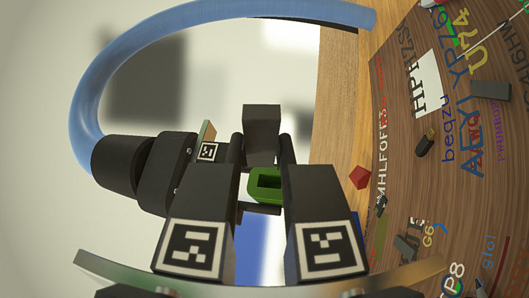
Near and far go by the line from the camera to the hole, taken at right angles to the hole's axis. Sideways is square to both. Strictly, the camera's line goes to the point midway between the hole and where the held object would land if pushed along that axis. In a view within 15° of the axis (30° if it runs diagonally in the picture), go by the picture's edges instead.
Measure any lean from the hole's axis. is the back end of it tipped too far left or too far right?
right

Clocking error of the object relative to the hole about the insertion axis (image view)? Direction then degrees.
CCW 10 deg

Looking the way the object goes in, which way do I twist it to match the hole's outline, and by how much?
Clockwise, 10°

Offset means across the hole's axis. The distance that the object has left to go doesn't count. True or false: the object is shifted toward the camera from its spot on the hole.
False

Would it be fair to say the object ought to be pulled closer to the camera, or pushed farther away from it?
pulled
